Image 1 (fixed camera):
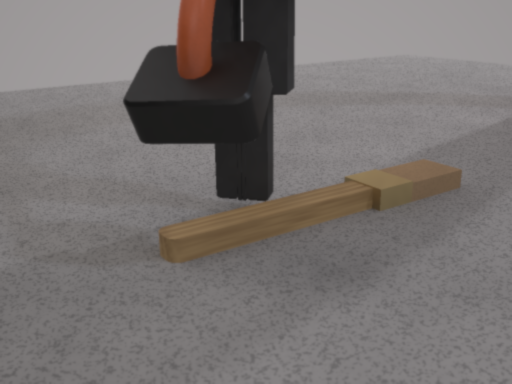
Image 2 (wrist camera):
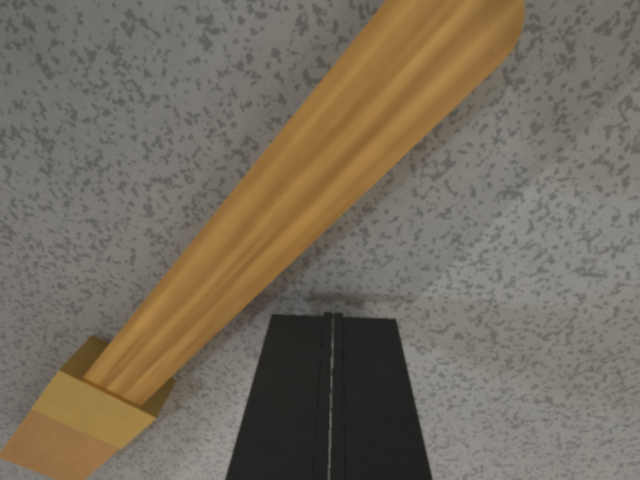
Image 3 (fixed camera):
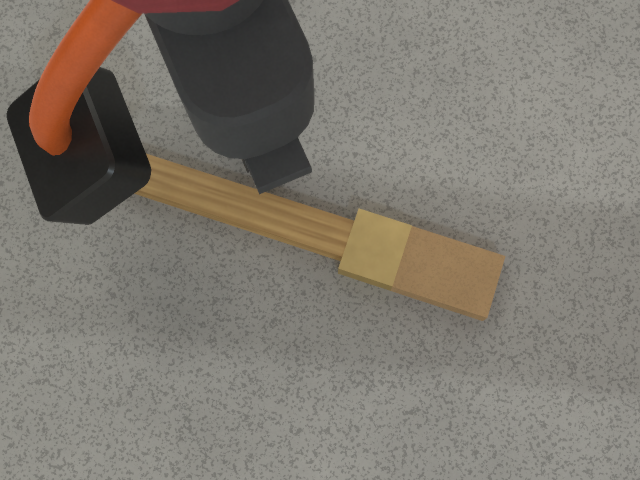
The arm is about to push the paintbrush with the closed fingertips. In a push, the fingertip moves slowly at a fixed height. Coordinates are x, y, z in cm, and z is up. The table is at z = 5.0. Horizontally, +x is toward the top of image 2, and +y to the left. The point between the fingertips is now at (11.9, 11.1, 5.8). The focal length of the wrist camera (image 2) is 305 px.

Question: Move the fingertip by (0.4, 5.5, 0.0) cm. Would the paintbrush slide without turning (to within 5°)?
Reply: No

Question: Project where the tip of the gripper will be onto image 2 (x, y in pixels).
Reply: (120, 313)

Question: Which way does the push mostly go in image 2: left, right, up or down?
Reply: left

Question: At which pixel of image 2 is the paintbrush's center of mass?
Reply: (146, 350)

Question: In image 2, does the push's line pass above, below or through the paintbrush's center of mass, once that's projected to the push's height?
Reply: Above it

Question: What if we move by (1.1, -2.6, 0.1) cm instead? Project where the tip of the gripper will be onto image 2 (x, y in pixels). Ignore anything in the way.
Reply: (446, 307)
